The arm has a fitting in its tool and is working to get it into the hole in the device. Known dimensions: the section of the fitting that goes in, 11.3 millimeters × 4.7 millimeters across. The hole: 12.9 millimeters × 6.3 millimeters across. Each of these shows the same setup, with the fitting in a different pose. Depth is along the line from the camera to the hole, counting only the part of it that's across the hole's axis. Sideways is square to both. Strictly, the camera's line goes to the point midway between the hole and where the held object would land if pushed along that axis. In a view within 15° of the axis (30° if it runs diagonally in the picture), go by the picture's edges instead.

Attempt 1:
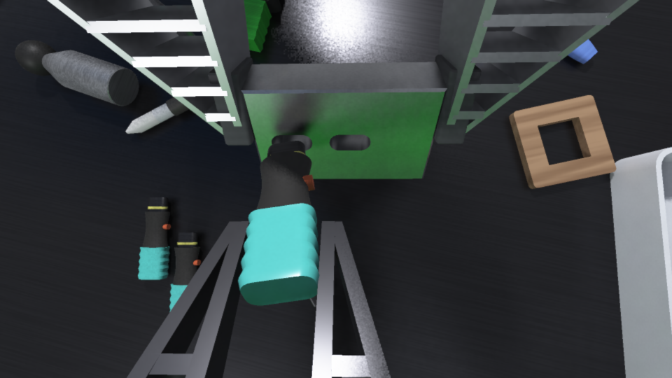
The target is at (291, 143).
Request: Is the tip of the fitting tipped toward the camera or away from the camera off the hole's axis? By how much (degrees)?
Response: away, 7°

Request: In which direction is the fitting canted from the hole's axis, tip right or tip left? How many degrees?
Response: left, 4°

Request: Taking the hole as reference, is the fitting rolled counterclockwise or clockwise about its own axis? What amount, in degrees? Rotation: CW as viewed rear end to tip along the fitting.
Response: counterclockwise, 5°

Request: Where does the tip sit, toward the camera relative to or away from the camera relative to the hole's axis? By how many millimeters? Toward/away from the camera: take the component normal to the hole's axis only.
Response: toward, 1 mm
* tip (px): (286, 148)
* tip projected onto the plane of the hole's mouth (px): (288, 139)

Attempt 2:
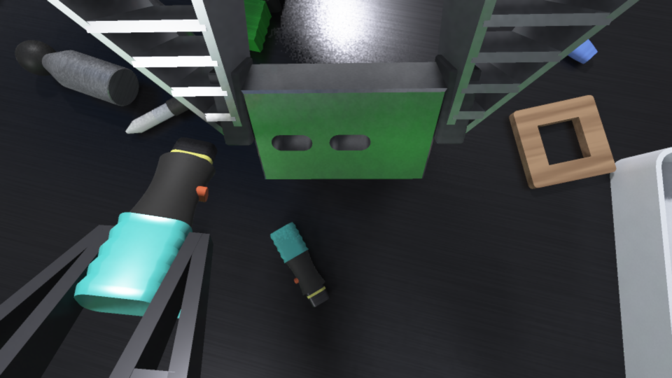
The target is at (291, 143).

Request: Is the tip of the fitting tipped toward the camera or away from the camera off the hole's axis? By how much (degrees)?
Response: 0°

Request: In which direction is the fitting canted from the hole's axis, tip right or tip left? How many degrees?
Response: 0°

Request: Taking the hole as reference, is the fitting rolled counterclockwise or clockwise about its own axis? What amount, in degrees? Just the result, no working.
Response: clockwise, 16°
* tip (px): (197, 145)
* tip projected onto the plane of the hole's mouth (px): (204, 133)

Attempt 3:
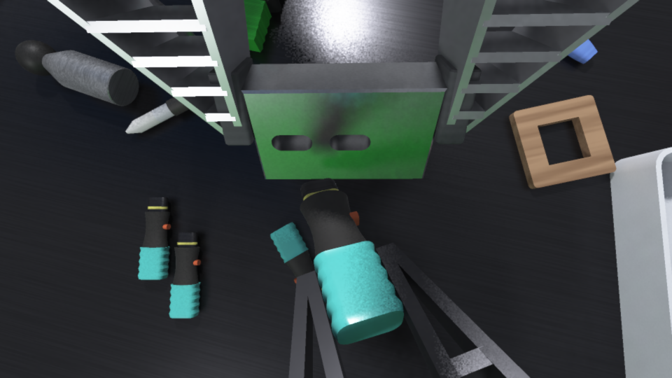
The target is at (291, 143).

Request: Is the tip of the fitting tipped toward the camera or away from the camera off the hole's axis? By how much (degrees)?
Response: away, 11°

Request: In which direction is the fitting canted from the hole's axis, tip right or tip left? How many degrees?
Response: left, 15°

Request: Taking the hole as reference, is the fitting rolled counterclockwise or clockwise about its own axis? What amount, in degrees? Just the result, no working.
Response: 0°

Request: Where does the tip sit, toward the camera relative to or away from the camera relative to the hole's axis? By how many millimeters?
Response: away, 8 mm
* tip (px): (317, 185)
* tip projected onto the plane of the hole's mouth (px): (319, 165)

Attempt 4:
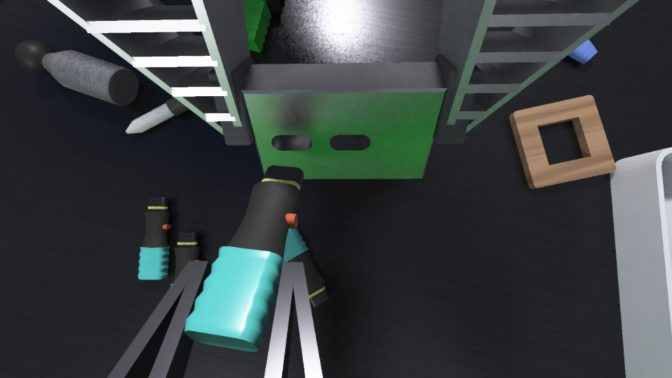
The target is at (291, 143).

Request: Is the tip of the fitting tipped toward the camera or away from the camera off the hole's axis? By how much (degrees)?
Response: toward, 2°

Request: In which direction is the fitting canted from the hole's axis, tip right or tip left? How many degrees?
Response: right, 8°

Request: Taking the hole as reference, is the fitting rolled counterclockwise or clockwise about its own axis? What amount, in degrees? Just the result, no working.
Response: counterclockwise, 1°

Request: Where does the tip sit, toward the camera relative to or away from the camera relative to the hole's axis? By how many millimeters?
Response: away, 2 mm
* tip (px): (285, 171)
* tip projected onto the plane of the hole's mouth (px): (290, 148)

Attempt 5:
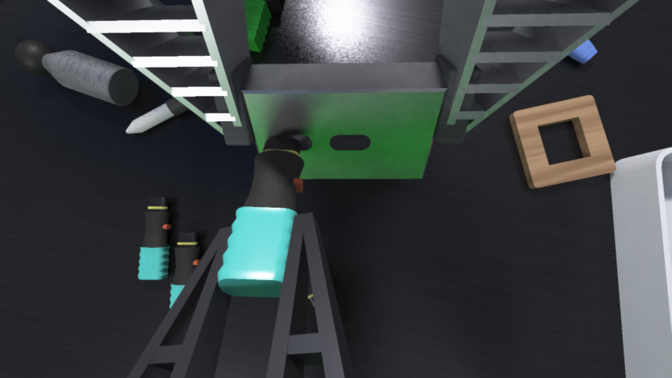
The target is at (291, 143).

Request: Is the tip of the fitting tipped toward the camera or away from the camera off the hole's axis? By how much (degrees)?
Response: 0°

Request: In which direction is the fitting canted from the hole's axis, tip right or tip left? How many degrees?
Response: 0°

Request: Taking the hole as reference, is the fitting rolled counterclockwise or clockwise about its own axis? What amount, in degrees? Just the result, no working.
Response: clockwise, 4°
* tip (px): (283, 143)
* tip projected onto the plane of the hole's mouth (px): (283, 142)

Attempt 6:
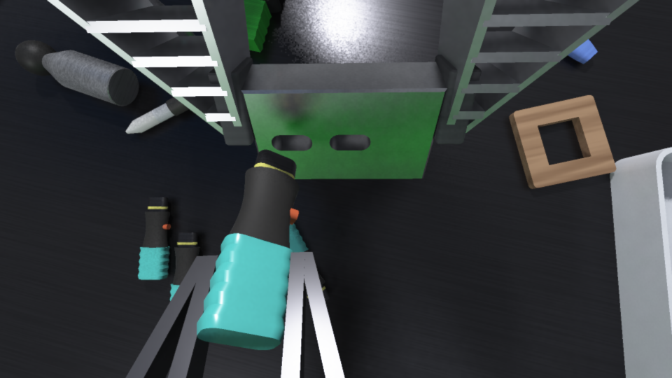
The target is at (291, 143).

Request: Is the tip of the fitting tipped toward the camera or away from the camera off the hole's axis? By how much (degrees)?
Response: 0°

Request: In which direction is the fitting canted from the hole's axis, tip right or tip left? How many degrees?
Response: 0°

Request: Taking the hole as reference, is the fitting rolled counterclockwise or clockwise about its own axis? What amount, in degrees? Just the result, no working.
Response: clockwise, 31°

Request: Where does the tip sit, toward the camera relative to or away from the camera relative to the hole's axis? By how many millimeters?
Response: toward, 3 mm
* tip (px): (277, 159)
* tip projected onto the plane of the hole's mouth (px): (282, 134)

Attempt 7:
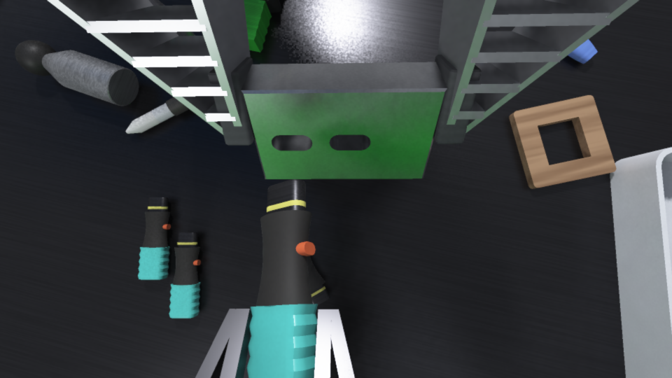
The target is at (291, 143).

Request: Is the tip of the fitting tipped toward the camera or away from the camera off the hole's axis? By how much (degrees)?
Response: toward, 20°

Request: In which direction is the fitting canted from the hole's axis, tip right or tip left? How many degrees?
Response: left, 8°

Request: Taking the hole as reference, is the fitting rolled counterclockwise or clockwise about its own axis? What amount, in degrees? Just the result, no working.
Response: counterclockwise, 31°

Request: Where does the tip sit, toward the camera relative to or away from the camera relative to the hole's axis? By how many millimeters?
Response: toward, 3 mm
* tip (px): (286, 185)
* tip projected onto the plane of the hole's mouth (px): (295, 135)

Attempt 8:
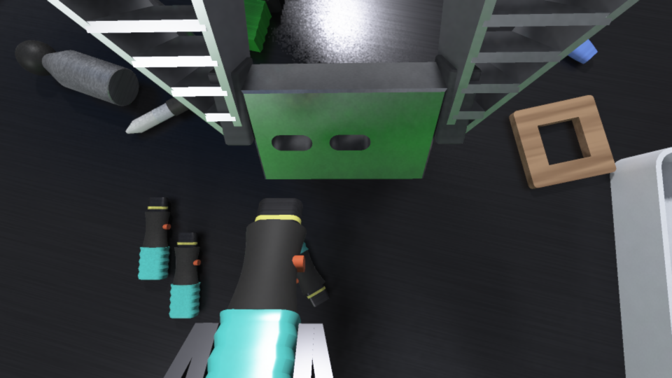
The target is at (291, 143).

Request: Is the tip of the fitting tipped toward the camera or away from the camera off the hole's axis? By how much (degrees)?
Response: 0°

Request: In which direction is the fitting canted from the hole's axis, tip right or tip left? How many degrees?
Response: 0°

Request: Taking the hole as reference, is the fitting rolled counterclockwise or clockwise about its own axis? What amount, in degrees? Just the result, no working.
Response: 0°

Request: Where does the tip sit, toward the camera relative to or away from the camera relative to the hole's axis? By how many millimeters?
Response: 0 mm
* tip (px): (281, 203)
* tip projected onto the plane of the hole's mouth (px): (291, 143)
